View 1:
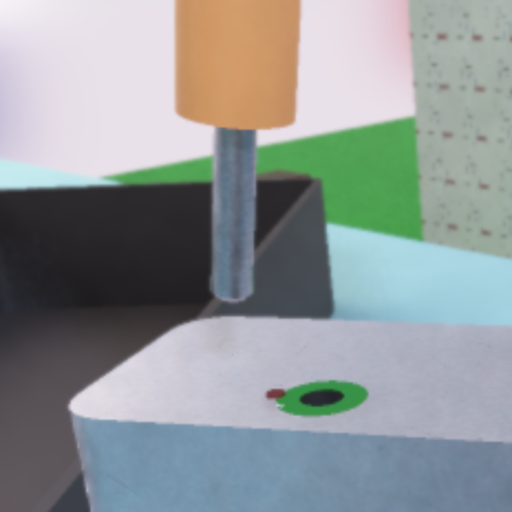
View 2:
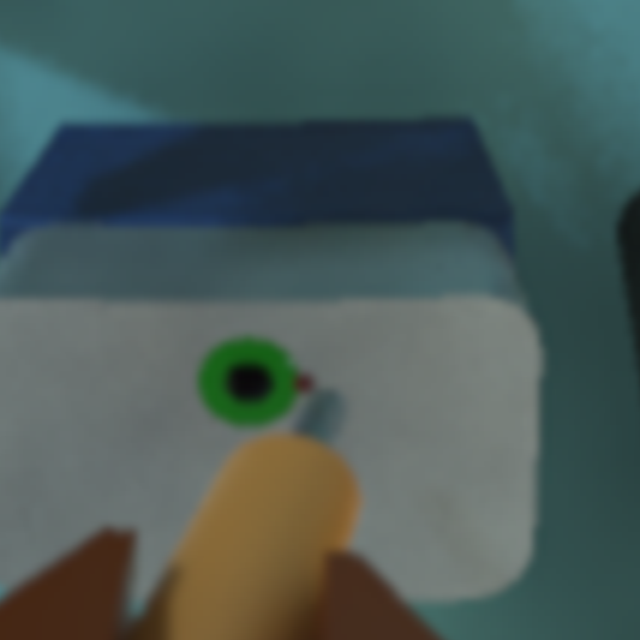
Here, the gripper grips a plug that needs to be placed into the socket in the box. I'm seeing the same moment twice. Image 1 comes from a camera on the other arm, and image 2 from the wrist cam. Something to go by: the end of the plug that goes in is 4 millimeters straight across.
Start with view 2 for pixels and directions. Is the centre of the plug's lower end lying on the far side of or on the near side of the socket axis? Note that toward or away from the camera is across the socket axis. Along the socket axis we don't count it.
Near side
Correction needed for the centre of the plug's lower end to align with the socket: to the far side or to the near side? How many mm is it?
3.1 mm to the far side
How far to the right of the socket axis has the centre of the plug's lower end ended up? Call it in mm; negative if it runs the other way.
7.1
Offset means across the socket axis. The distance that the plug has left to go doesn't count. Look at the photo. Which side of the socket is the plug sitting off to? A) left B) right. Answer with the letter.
B
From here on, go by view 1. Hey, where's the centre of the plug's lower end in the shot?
[231, 296]
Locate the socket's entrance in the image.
[322, 398]
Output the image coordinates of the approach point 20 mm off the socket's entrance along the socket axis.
[301, 208]
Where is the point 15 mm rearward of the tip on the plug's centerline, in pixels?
[235, 147]
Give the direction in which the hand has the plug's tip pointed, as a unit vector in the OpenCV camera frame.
[-0.12, 0.89, 0.44]
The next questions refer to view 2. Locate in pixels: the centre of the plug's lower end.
[328, 406]
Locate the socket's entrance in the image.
[248, 382]
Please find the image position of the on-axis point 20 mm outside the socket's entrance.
[238, 477]
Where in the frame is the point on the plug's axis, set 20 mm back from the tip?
[282, 509]
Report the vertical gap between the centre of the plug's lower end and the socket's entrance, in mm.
11.7
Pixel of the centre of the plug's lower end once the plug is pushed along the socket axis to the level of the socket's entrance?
[327, 355]
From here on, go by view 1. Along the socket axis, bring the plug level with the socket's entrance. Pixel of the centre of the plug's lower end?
[246, 404]
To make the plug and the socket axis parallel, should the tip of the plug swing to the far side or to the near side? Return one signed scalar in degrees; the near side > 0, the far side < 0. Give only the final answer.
5
